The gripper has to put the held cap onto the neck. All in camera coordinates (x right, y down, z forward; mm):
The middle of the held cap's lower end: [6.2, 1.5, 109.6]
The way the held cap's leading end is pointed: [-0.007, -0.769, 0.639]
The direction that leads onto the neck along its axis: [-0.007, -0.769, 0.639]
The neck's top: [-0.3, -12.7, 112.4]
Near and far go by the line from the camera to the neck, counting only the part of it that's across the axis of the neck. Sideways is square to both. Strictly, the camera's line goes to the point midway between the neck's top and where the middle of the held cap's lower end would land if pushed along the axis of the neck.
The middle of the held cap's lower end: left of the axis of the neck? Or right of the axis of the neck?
Right
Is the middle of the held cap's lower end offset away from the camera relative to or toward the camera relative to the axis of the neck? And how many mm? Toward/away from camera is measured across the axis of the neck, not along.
7 mm away
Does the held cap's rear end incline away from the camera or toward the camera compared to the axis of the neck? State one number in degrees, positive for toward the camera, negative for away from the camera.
0
